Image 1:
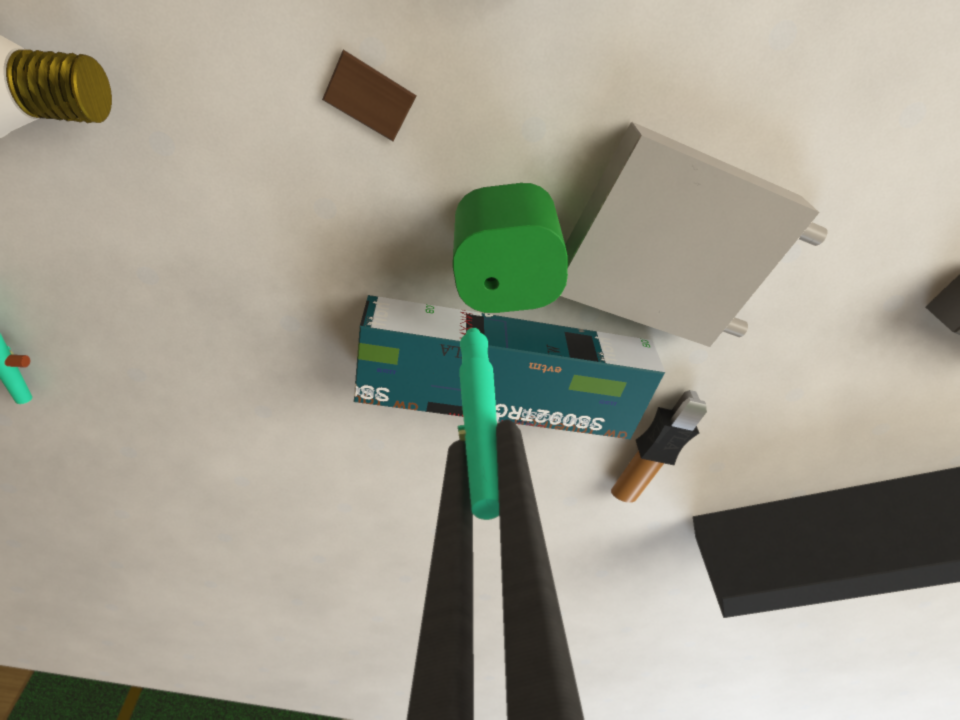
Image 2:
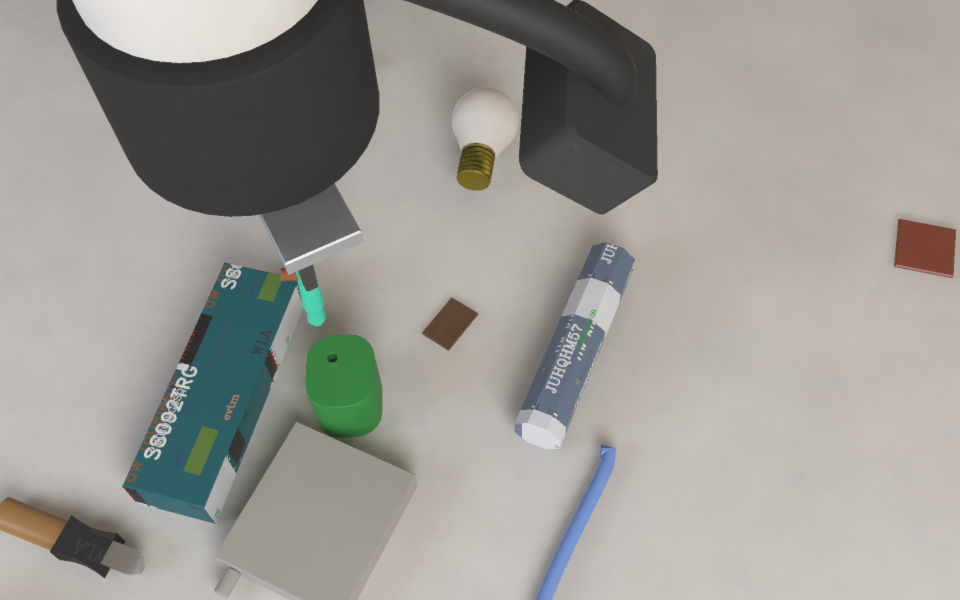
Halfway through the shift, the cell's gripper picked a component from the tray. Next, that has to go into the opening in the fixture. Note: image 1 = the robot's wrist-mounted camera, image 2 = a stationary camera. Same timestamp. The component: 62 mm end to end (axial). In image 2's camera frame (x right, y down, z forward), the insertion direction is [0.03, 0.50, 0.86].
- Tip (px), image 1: (473, 333)
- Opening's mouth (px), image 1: (491, 283)
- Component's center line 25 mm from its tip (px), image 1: (477, 388)
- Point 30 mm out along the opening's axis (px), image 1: (494, 343)
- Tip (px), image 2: (317, 322)
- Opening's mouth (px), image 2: (332, 357)
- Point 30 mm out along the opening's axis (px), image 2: (321, 323)
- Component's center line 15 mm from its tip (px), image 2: (313, 305)
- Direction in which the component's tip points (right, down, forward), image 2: [-0.03, 0.46, 0.89]
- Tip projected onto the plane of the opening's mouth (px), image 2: (325, 345)
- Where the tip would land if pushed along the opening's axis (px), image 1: (473, 294)
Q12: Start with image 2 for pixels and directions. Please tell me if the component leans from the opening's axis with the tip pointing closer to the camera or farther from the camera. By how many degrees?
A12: 4° farther
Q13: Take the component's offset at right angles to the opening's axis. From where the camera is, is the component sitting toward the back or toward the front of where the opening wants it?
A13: back
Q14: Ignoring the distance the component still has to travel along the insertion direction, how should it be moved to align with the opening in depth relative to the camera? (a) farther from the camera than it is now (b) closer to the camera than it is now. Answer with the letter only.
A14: b
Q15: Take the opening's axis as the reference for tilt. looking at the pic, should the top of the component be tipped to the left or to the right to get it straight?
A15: left
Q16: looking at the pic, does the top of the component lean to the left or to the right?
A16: right
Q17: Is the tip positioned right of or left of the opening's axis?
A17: Left
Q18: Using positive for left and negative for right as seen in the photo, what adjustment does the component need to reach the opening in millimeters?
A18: -1 mm
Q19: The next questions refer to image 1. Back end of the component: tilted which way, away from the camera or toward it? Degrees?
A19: Toward the camera, 3°
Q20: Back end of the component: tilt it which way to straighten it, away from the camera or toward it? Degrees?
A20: Away from the camera, 3°
